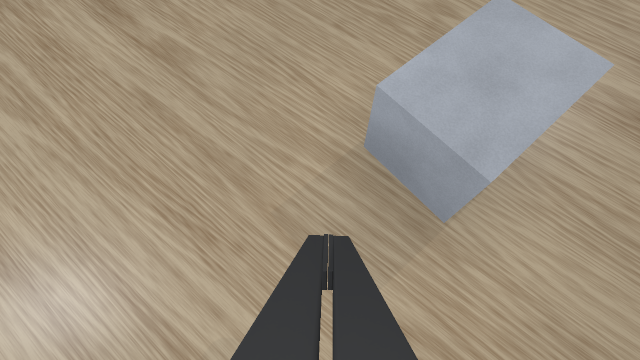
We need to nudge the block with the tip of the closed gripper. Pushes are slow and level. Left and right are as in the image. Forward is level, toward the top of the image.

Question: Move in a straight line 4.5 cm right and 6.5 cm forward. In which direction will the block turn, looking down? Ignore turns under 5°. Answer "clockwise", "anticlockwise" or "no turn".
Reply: clockwise

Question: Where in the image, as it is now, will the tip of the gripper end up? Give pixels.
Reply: (430, 93)

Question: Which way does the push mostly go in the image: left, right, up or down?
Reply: up

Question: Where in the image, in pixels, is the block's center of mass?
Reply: (471, 111)

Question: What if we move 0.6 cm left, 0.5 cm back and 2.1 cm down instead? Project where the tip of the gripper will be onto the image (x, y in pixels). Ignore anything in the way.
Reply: (314, 265)
